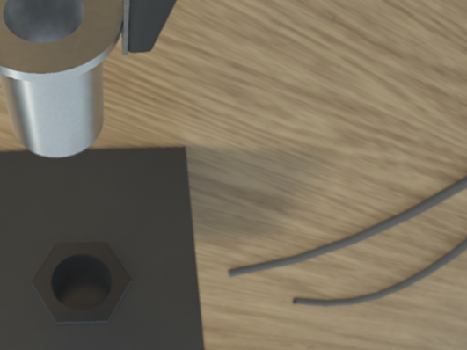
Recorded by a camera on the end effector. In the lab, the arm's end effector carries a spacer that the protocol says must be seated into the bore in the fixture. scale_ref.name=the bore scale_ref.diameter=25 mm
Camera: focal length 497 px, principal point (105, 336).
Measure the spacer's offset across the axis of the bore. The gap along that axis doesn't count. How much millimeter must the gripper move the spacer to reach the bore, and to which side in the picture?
1 mm to the right
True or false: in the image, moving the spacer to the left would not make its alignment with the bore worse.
False
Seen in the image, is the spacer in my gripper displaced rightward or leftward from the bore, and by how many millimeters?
Leftward, 1 mm
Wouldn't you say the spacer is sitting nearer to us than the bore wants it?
No
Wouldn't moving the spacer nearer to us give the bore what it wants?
Yes
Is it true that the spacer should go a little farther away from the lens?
No
